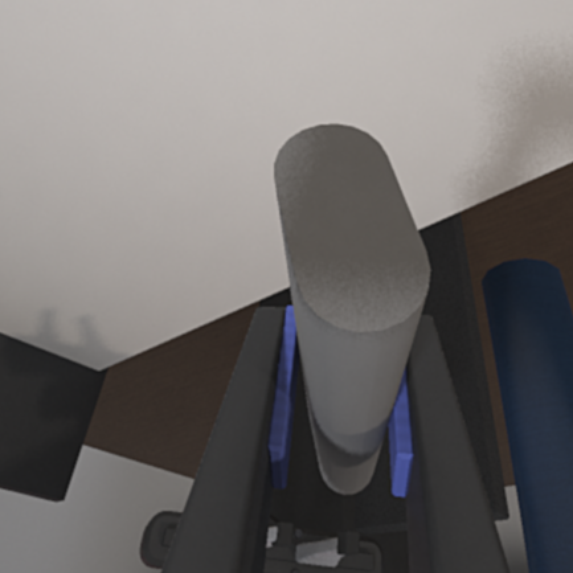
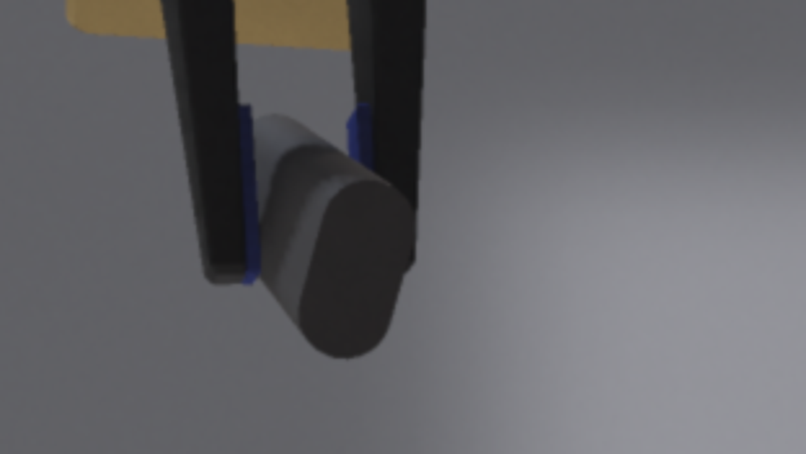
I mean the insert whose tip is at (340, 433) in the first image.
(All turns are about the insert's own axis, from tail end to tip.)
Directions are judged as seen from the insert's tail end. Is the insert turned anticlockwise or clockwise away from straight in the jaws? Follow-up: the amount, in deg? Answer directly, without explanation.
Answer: 16.3° anticlockwise
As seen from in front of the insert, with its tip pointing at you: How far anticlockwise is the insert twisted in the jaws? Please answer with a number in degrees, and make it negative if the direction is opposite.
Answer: -16.3
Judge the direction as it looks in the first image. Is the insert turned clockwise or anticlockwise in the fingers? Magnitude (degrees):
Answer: 16.3° anticlockwise
